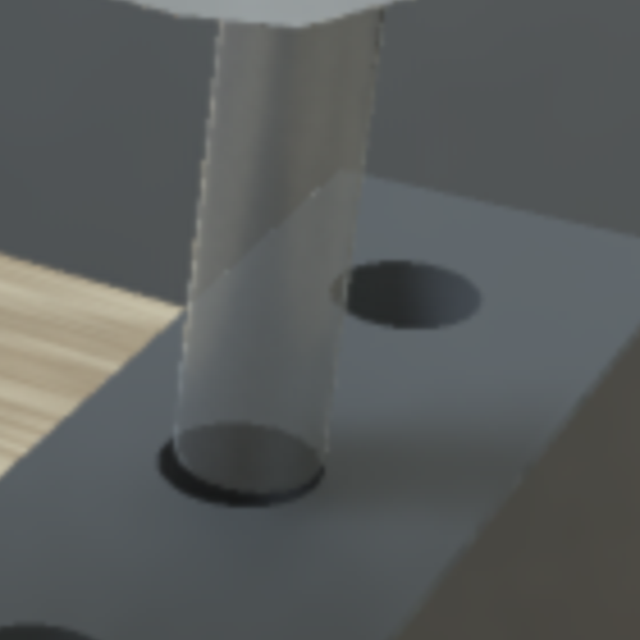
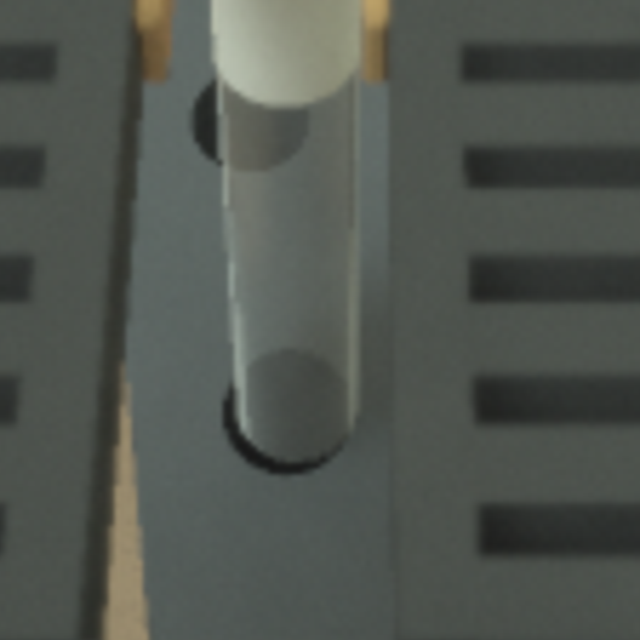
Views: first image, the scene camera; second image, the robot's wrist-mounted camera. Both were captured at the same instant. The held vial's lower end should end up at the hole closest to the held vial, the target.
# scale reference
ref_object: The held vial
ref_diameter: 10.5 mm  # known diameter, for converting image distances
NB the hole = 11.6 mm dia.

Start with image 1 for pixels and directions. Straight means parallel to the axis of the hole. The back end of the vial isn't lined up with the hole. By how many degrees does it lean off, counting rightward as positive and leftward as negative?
+4°

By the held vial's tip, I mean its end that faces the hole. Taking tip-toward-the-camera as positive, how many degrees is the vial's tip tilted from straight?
5 degrees

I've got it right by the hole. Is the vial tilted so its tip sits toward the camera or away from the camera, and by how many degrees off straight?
Tip toward the camera, 5°

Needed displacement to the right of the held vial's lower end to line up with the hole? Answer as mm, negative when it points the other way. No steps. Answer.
0

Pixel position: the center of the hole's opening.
[240, 464]

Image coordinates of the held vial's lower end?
[247, 461]

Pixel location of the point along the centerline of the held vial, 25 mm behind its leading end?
[289, 122]

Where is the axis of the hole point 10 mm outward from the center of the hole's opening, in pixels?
[246, 338]

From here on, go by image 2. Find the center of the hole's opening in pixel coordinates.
[288, 411]

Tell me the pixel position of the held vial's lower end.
[296, 412]

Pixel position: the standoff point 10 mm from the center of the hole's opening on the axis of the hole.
[285, 362]

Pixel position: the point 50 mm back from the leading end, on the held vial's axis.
[287, 58]

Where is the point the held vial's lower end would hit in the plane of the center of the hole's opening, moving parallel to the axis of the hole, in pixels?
[297, 415]

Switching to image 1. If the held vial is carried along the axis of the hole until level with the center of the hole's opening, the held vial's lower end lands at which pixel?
[246, 470]
